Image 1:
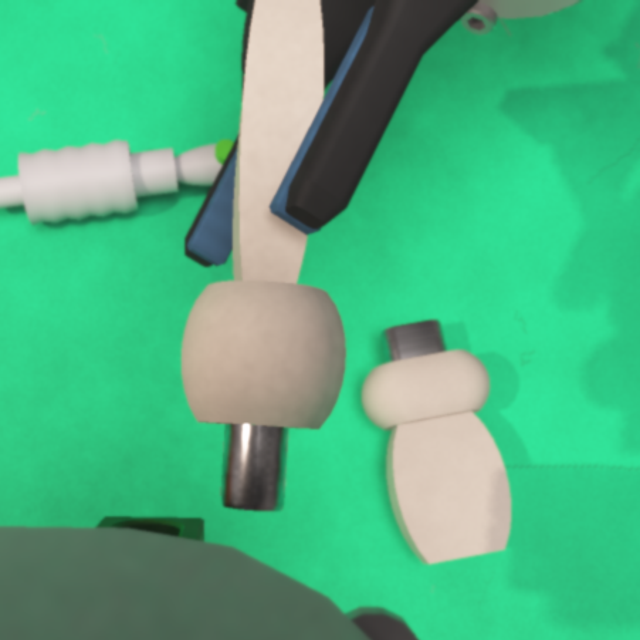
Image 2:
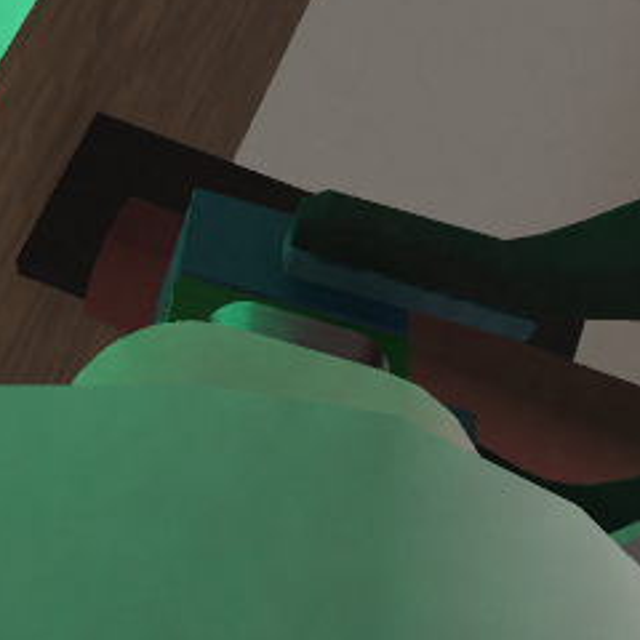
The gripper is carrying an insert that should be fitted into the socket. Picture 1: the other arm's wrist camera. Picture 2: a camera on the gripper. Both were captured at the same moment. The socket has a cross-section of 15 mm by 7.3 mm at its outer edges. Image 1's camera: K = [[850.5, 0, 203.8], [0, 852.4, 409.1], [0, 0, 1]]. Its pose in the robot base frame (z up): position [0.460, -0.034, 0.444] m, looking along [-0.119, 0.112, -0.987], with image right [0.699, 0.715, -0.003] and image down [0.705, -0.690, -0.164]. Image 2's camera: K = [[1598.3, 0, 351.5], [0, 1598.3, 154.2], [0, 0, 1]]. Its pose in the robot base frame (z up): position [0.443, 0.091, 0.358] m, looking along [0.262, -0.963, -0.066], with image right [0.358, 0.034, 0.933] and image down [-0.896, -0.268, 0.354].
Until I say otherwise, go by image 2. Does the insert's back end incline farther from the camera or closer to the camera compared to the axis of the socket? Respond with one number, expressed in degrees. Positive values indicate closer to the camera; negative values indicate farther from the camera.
4
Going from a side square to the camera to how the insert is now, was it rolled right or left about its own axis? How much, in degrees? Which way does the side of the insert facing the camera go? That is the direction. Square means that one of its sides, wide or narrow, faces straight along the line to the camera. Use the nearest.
6 degrees right
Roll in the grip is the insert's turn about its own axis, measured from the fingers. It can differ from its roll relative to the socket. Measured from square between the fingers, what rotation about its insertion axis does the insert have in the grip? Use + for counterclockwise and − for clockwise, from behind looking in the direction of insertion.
-18°
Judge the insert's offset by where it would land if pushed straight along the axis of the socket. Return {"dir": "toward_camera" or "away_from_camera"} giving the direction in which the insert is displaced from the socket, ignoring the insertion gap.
{"dir": "toward_camera"}
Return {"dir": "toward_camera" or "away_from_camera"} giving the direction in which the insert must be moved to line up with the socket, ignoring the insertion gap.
{"dir": "away_from_camera"}
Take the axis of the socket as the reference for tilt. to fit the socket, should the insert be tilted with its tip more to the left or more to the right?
left
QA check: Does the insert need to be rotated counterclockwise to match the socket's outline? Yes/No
No
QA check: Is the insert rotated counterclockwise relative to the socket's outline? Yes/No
Yes
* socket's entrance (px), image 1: (144, 532)
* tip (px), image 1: (250, 504)
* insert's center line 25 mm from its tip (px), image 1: (265, 274)
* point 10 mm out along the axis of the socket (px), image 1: (144, 440)
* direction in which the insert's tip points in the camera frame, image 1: [-0.06, 1.00, -0.02]
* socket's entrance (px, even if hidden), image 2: (264, 438)
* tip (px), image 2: (295, 351)
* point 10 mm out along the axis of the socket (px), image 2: (255, 528)
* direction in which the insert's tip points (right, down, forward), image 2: [0.08, -0.45, 0.89]
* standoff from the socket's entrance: 3 mm
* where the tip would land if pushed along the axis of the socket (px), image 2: (298, 326)
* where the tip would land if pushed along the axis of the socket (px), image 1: (250, 532)
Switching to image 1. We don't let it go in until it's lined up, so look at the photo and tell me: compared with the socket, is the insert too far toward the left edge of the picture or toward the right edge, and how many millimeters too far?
Toward the right edge, 12 mm
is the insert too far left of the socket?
no
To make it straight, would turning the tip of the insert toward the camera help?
No
